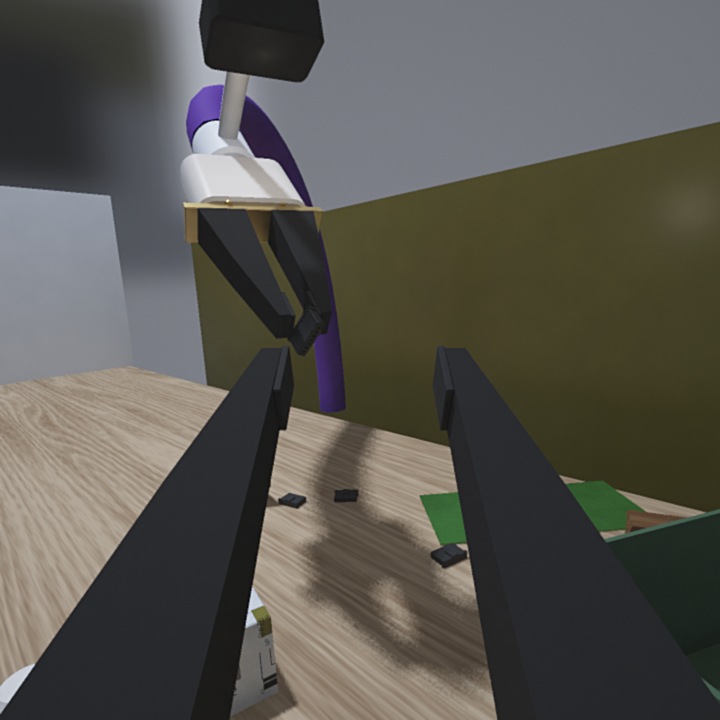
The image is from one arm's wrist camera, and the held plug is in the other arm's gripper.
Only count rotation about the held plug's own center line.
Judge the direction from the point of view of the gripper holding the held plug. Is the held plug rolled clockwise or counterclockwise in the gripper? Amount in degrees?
Counterclockwise, 26 deg

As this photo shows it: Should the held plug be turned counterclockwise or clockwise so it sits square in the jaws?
Counterclockwise

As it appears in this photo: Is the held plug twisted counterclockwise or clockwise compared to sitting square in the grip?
Clockwise

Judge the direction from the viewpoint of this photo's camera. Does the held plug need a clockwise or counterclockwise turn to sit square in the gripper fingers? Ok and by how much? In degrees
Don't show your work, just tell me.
Counterclockwise, 26 deg
